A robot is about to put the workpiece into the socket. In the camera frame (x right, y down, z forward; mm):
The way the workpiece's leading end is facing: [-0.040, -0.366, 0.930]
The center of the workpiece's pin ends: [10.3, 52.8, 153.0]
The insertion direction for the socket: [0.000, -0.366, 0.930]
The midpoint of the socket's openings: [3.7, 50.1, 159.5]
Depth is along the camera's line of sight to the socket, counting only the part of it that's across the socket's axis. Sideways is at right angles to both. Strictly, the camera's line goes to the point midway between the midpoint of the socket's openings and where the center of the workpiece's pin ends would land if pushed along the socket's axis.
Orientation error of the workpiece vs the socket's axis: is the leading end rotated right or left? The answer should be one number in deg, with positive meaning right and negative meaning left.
-2
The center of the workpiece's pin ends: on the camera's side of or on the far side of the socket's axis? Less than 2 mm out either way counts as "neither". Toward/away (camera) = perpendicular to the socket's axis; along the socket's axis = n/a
neither
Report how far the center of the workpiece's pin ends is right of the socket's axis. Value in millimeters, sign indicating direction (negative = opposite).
6.6
